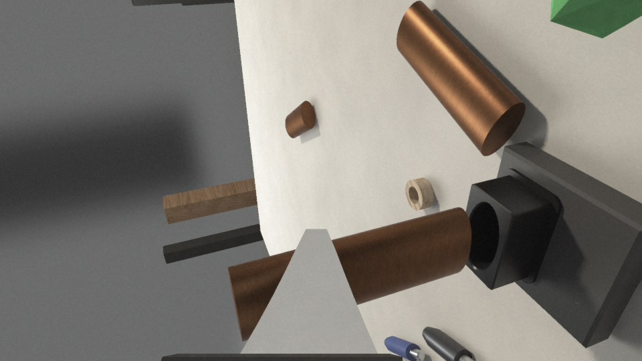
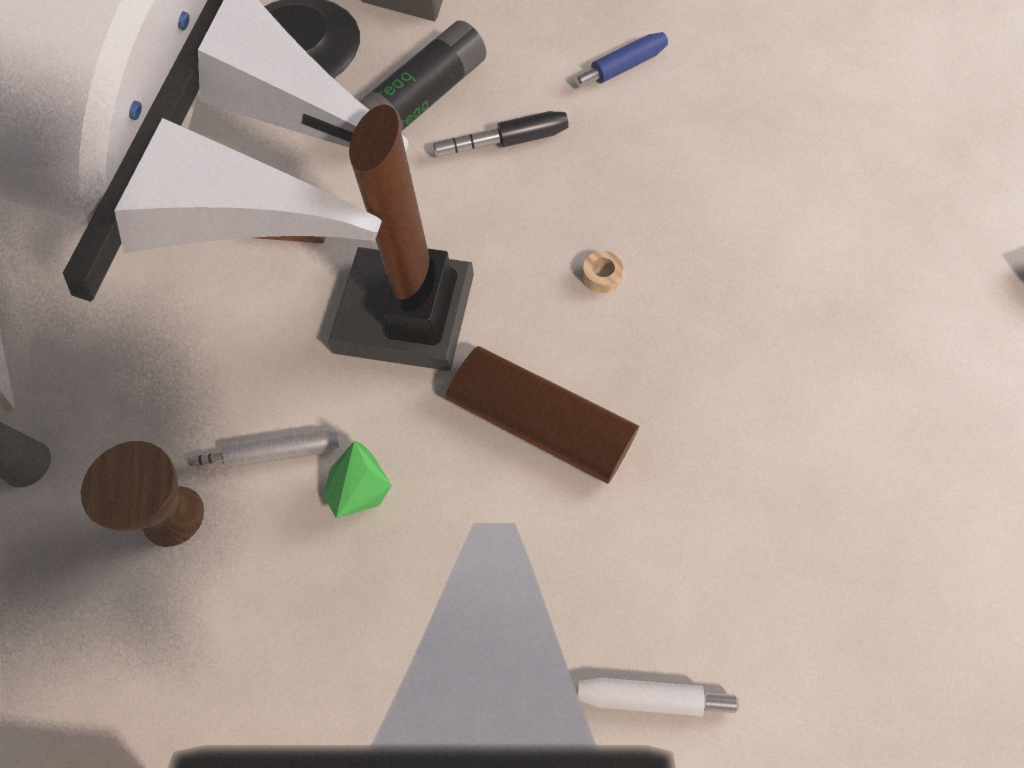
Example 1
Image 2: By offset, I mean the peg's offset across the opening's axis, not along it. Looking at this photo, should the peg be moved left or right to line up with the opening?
It should be moved right.
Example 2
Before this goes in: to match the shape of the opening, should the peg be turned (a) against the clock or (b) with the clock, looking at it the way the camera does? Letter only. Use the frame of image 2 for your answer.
a
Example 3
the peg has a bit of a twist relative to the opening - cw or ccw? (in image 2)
cw
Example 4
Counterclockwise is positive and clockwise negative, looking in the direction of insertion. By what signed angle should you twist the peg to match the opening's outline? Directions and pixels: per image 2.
+2°
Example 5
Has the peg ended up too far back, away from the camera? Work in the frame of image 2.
No
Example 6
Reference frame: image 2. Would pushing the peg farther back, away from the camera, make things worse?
No
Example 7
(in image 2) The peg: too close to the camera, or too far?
Too close
